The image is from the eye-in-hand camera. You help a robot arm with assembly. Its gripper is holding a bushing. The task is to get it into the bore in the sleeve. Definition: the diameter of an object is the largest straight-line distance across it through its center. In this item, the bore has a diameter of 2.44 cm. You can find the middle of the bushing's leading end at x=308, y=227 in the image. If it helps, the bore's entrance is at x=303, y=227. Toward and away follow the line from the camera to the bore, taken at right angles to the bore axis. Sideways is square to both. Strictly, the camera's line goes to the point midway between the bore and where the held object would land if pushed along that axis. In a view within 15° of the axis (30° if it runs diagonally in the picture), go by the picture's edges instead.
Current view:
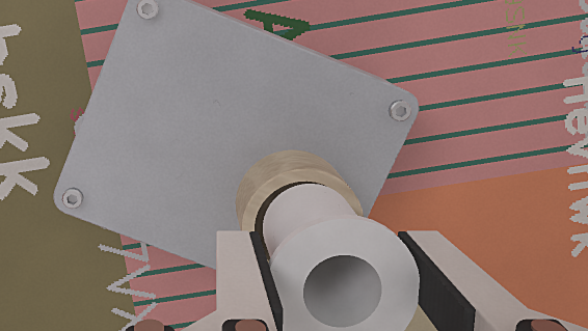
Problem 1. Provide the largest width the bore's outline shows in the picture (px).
98
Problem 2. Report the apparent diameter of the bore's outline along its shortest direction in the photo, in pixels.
91
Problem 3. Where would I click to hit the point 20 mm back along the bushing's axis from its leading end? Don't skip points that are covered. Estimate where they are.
x=329, y=266
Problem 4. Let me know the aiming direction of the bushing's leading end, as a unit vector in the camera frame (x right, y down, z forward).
[0.00, -0.18, 0.98]
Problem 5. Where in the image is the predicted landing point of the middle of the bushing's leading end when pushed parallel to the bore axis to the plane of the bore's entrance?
x=308, y=226
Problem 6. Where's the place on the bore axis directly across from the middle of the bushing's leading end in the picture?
x=303, y=228
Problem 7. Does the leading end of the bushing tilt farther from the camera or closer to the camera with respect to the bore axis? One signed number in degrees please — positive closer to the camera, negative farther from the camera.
0
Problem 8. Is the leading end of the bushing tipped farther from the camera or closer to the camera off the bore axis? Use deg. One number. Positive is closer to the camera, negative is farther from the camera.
0
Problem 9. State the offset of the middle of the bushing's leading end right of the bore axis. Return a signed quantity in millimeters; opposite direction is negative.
1.2
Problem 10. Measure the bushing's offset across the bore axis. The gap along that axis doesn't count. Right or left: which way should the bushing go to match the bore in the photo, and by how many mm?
Left, 1.2 mm
